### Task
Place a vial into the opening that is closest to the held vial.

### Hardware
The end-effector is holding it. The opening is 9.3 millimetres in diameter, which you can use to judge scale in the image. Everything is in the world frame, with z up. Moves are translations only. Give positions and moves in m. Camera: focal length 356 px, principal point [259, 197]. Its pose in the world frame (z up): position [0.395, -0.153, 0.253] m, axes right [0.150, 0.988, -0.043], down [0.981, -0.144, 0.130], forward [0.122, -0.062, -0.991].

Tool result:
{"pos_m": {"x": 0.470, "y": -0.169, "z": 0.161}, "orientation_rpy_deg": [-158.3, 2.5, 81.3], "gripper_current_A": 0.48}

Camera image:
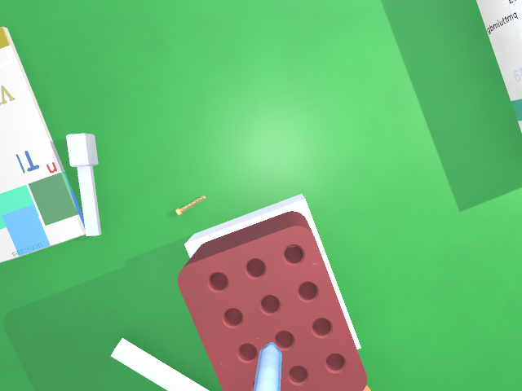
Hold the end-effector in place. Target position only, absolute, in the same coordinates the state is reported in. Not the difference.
{"x": 0.470, "y": -0.169, "z": 0.161}

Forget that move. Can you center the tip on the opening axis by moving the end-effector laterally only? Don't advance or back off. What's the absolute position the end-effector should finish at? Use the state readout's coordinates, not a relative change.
{"x": 0.470, "y": -0.170, "z": 0.161}
